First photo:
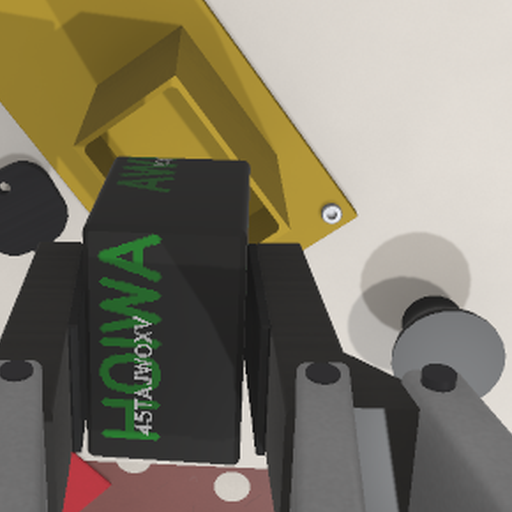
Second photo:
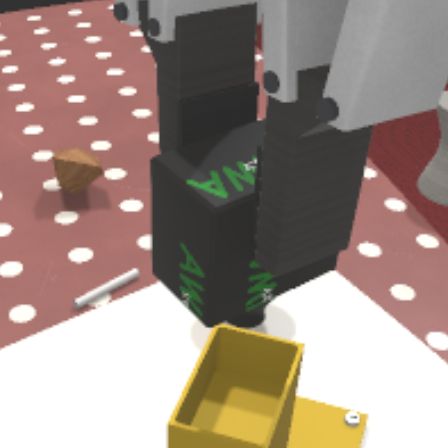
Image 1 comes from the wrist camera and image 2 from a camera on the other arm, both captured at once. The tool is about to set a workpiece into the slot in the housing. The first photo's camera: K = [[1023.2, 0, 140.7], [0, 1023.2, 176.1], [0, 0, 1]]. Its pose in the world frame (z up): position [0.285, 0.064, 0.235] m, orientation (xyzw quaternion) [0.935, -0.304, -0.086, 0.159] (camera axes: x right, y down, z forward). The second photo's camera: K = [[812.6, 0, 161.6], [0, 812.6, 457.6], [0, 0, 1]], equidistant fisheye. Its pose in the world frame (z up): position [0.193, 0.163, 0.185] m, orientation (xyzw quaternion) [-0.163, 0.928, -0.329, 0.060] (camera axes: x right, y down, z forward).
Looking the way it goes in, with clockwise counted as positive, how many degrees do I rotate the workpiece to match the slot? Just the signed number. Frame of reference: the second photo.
-36.3
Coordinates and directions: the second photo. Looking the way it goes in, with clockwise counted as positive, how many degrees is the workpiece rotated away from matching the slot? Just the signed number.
+36.3
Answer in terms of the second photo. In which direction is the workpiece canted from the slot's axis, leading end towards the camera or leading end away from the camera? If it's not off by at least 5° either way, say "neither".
neither
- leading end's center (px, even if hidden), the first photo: (180, 260)
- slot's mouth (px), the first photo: (182, 188)
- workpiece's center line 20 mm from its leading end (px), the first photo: (171, 305)
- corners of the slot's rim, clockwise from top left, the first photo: (81, 148), (174, 83), (282, 228), (190, 286)
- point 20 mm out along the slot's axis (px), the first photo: (180, 222)
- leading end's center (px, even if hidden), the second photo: (245, 271)
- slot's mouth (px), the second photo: (239, 381)
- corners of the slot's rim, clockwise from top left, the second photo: (218, 325), (299, 345), (263, 445), (173, 421)
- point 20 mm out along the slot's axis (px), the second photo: (244, 331)
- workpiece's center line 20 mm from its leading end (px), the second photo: (250, 210)
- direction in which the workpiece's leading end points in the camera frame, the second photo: [0.00, 0.58, 0.81]
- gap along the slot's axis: 41.1 mm
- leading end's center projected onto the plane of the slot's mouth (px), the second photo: (235, 381)
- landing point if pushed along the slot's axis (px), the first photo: (185, 185)
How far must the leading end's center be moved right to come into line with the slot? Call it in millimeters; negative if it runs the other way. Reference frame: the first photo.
-0.7
